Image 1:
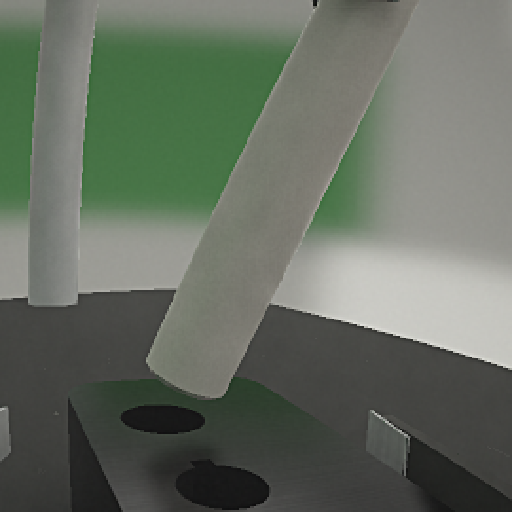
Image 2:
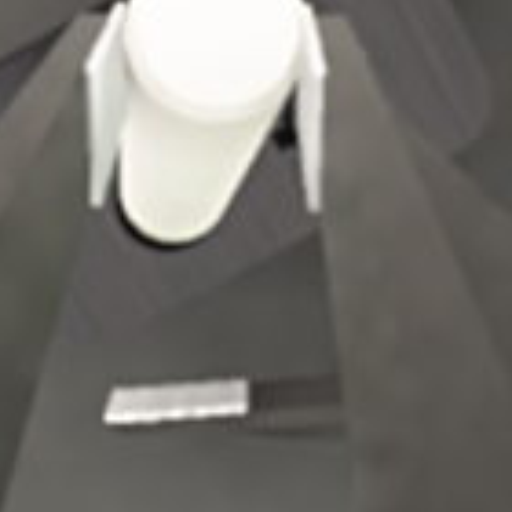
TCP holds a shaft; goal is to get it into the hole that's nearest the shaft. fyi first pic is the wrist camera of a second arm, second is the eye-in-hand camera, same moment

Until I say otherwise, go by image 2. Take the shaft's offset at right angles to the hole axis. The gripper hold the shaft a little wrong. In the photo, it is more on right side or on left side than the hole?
Right side

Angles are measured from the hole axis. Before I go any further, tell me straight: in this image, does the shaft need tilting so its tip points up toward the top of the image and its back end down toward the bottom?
Yes

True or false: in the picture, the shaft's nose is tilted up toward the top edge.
False

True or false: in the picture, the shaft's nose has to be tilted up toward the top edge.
True

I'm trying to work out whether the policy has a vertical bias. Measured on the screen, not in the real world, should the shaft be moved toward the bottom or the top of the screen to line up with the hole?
Bottom
